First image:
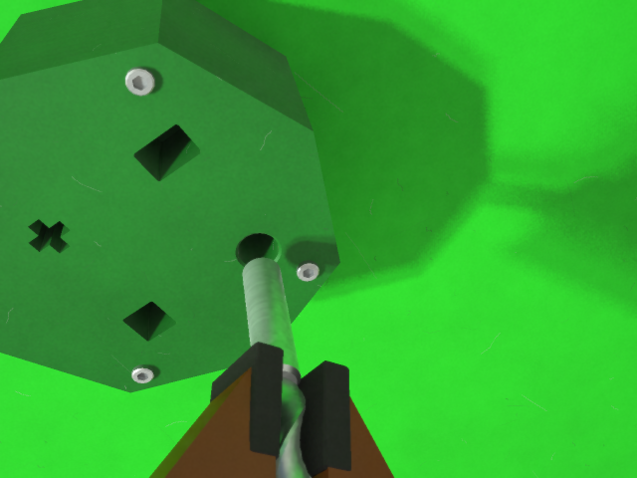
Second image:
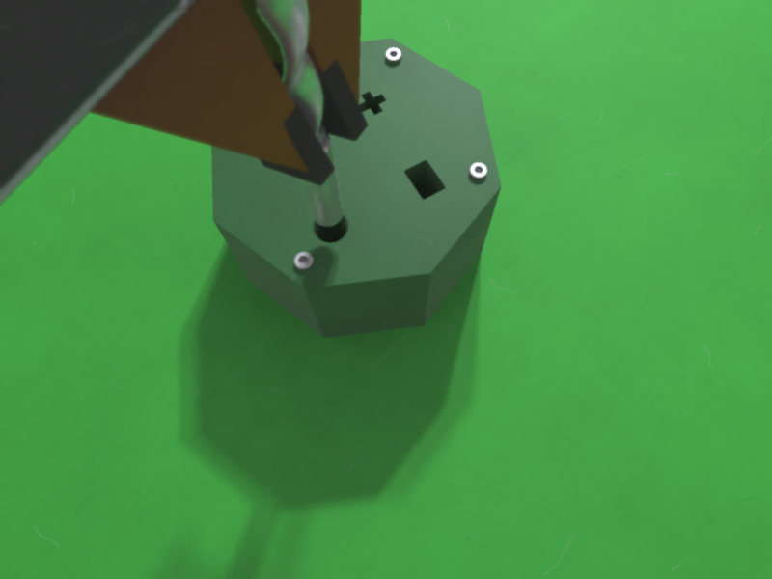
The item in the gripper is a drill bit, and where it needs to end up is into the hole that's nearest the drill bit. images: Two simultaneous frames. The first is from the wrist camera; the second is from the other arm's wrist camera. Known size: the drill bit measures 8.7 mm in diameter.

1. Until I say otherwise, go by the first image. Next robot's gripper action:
It's lined up and straight, so push it straight in.
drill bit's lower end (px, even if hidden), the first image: (261,270)
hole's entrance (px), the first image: (258,251)
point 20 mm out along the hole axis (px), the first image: (266,305)
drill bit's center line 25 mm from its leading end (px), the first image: (272,346)
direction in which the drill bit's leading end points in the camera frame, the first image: [-0.17, -0.57, 0.81]
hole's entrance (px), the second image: (330,227)
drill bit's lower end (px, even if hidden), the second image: (328,214)
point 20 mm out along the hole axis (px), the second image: (322,192)
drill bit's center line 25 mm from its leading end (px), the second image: (317,165)
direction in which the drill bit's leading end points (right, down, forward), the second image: [0.02, 0.37, 0.93]
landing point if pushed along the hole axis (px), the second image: (331,227)
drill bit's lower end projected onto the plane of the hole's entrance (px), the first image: (258,250)
